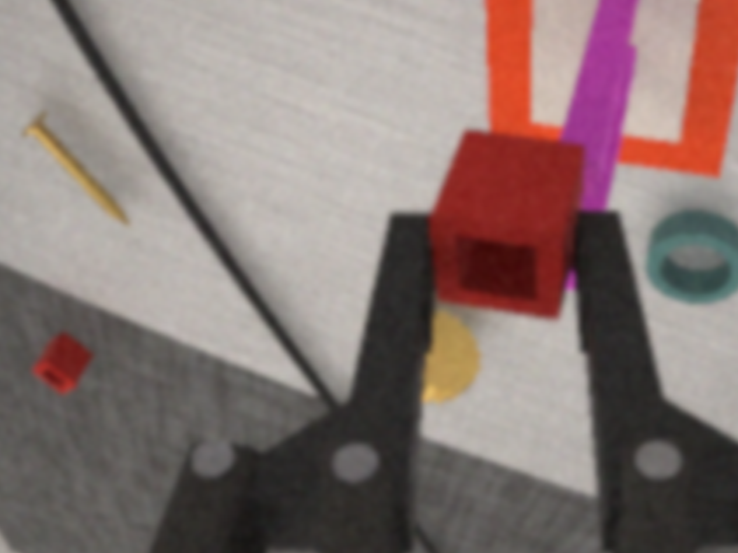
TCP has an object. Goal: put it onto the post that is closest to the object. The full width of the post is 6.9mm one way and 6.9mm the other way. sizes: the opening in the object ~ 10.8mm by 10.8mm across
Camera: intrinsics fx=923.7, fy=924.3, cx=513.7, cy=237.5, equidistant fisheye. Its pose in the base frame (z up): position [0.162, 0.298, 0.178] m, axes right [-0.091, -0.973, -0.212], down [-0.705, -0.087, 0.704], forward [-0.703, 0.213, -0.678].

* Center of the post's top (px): (575, 178)
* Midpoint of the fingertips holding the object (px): (504, 238)
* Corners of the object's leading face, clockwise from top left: (463, 126), (586, 142), (581, 232), (468, 215)
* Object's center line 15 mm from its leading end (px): (501, 255)
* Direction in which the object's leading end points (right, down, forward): [0.21, -0.70, 0.68]
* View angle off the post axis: 43°
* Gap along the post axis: 6.7 mm
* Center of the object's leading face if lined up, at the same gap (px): (568, 208)

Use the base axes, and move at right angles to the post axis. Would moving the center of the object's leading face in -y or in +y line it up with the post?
-y

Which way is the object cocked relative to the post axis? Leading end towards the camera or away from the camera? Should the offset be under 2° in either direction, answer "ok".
ok

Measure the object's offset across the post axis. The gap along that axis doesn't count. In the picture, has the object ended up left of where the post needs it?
Yes

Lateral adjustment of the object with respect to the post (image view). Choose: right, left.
Right

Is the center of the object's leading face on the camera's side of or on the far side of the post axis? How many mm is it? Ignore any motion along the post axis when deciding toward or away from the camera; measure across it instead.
Camera's side, 3.0 mm

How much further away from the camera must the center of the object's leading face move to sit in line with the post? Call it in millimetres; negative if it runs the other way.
3.0

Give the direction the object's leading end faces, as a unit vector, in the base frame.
[0.00, 0.00, -1.00]

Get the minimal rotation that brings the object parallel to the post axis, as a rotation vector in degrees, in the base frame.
[0, 0, 0]

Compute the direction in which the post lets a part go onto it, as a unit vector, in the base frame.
[0.00, 0.00, -1.00]

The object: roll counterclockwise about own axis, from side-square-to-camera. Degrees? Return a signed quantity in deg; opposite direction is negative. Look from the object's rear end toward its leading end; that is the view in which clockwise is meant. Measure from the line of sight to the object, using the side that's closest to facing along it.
13
